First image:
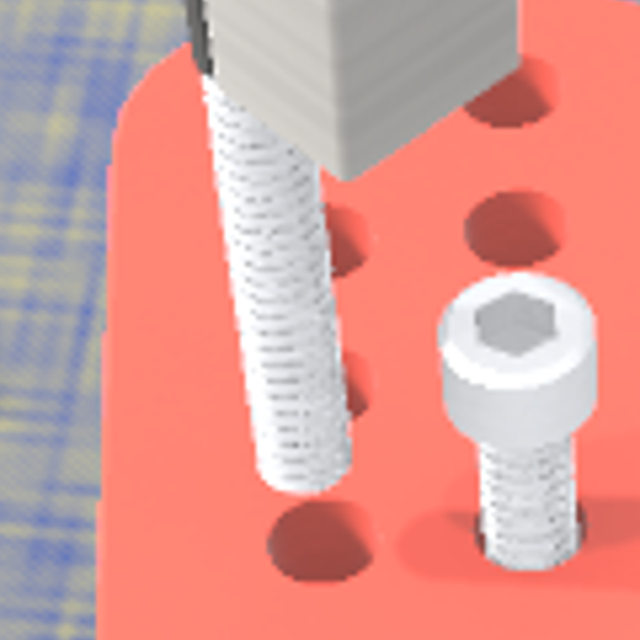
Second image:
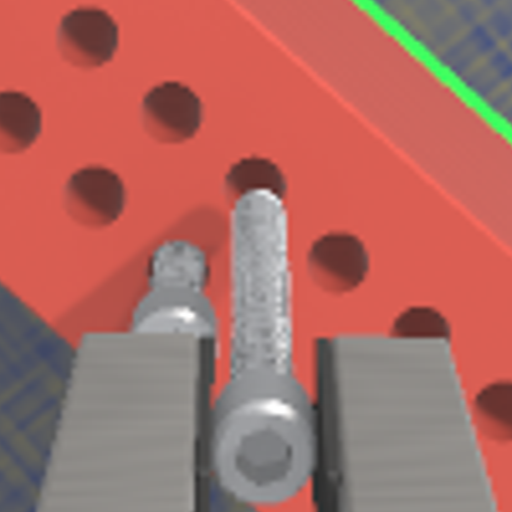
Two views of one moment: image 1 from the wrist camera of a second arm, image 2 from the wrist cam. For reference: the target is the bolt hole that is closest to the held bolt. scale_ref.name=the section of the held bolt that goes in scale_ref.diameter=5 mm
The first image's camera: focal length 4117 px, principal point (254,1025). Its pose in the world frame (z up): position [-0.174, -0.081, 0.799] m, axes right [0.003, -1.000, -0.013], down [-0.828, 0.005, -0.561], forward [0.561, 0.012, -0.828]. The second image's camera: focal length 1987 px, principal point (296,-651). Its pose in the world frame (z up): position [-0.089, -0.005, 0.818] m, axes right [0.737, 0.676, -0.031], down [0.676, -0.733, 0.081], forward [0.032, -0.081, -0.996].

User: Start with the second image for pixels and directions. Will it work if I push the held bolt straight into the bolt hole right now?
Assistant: Yes. It's lined up and straight, so slide it straight in.
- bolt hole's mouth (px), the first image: (323,541)
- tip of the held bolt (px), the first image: (305,461)
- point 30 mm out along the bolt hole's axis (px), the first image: (265,116)
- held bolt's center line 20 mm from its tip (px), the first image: (268,176)
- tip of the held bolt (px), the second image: (259,215)
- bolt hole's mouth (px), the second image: (254,188)
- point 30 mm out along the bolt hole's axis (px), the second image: (257,350)
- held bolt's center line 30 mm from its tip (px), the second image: (262,390)
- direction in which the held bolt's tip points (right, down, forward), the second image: [-0.03, -0.02, 1.00]
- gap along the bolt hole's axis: 6 mm
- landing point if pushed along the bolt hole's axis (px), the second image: (258,186)
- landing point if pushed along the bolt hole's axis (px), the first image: (316,539)
